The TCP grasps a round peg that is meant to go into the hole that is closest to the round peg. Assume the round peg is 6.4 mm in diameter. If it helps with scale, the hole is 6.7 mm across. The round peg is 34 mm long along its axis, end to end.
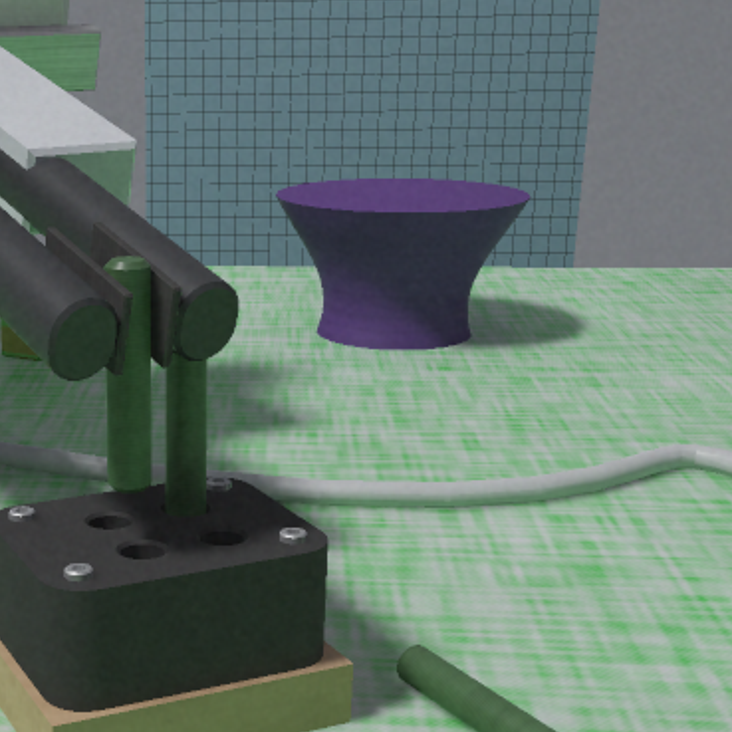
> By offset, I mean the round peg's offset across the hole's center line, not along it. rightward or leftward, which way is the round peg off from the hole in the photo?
leftward
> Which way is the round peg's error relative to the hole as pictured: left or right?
Left
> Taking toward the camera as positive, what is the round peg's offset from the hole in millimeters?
-3.4 mm
